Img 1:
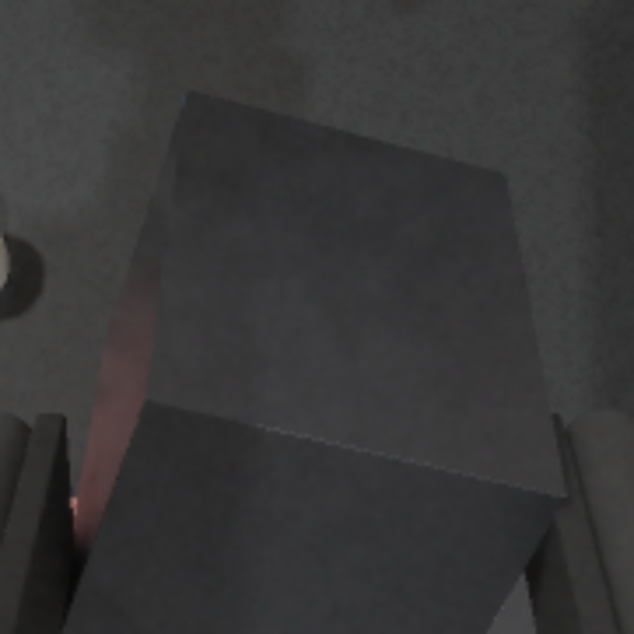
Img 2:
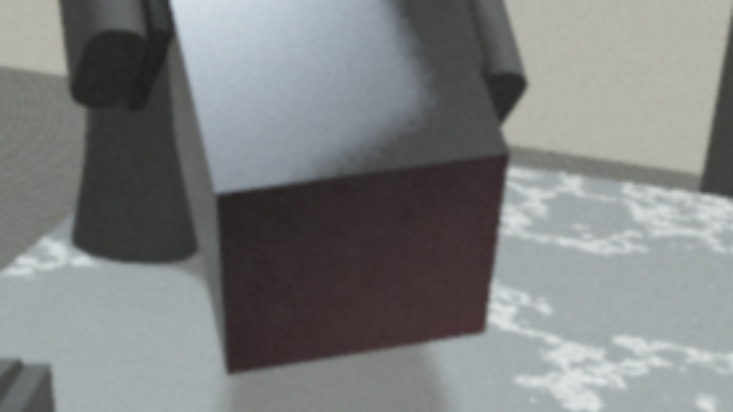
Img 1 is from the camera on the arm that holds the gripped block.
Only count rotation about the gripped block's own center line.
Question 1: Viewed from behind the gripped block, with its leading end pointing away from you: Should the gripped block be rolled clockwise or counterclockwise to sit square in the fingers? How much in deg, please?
Counterclockwise, 17°
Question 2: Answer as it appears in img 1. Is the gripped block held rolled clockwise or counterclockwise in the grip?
Clockwise
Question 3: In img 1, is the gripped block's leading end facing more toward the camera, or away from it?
Away
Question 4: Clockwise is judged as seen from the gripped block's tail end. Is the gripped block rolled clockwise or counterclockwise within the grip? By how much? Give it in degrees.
Clockwise, 17°
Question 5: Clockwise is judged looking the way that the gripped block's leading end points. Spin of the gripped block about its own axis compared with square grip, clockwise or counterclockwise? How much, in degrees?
Clockwise, 17°
